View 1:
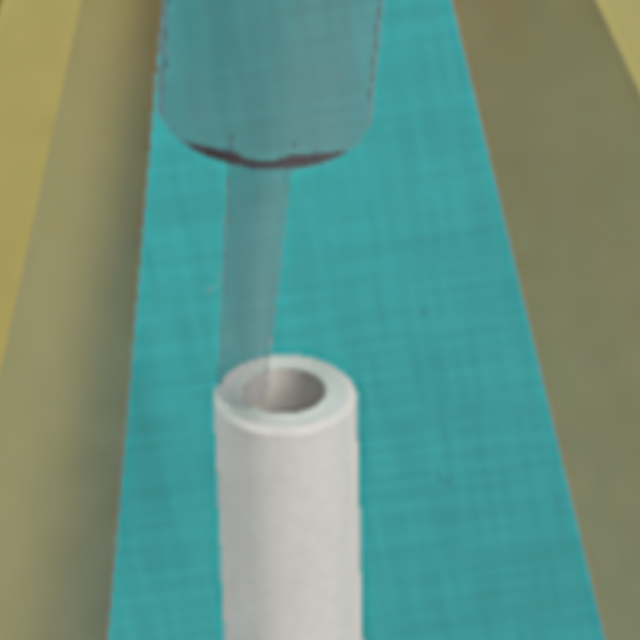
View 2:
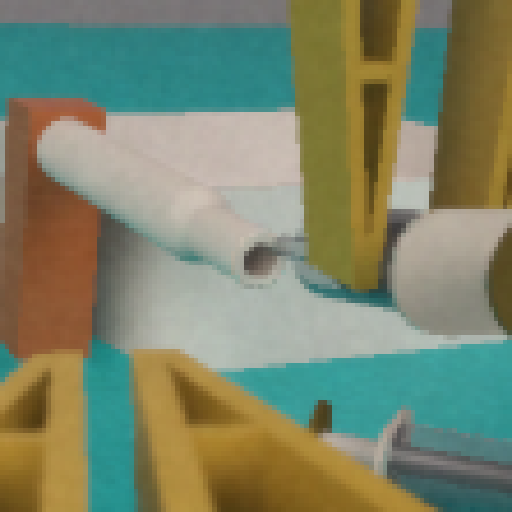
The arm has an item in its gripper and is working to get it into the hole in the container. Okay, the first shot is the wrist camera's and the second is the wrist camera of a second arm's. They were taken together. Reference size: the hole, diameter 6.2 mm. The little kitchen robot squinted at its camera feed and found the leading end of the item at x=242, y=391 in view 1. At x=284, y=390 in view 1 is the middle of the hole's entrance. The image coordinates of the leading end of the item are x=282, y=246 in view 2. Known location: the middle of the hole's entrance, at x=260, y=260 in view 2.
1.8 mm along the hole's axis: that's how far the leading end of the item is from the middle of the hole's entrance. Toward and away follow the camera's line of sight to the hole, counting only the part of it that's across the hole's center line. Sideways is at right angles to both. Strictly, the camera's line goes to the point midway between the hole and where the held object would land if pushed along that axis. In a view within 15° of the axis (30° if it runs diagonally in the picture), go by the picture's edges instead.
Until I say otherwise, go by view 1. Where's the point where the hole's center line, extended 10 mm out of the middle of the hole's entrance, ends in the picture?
x=280, y=267
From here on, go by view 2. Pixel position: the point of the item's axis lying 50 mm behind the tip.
x=397, y=260
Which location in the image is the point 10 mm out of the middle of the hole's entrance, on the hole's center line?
x=283, y=274
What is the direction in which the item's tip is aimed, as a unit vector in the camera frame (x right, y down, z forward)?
[-0.18, -0.16, 0.97]
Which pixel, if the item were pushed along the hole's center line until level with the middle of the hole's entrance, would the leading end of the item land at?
x=278, y=243
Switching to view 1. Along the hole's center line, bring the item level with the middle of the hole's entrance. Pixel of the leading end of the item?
x=243, y=413
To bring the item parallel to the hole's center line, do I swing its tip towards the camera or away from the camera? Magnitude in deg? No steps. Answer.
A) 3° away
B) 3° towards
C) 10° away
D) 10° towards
D
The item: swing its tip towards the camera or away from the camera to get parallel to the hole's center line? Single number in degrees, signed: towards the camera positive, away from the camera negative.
+10
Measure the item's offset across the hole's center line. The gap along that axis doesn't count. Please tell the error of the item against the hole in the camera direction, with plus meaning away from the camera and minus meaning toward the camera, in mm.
-2.9 mm
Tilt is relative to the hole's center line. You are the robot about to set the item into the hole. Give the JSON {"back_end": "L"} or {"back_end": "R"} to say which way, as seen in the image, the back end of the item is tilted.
{"back_end": "R"}
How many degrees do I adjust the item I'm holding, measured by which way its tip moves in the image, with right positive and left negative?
5°
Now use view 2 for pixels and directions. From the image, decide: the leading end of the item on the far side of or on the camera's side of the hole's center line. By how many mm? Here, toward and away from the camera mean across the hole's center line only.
Far side, 1.4 mm
